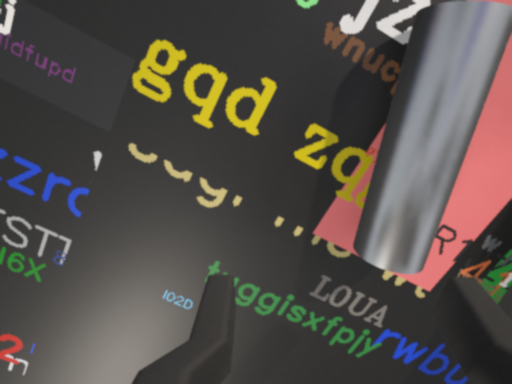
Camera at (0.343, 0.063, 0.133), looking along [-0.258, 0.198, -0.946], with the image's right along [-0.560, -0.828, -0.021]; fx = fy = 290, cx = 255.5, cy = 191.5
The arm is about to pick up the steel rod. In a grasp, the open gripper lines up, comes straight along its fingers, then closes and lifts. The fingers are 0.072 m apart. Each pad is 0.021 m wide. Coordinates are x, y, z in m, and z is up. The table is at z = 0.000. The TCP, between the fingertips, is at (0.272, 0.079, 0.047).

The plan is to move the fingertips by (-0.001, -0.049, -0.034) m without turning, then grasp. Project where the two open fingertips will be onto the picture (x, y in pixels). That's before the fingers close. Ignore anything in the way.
(334, 193) and (502, 194)

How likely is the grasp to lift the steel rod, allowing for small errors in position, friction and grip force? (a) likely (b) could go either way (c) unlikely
a

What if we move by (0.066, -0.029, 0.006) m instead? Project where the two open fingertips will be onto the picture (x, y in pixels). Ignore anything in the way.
(174, 80) and (457, 79)
